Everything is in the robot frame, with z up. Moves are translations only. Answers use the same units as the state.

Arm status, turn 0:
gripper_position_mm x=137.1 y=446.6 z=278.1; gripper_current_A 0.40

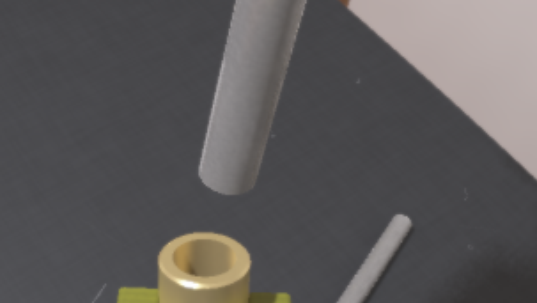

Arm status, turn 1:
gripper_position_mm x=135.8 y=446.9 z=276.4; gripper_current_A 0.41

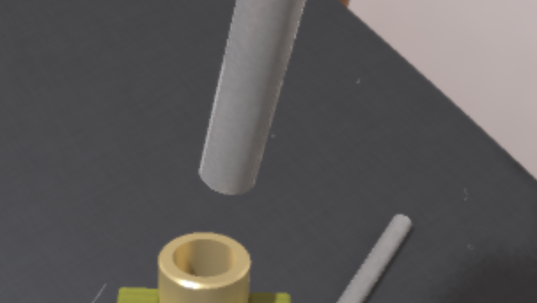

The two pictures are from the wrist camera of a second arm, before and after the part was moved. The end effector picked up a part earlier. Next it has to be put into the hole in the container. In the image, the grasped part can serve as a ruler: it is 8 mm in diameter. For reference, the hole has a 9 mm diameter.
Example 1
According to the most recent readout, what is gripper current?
0.41 A
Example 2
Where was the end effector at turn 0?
x=137.1 y=446.6 z=278.1
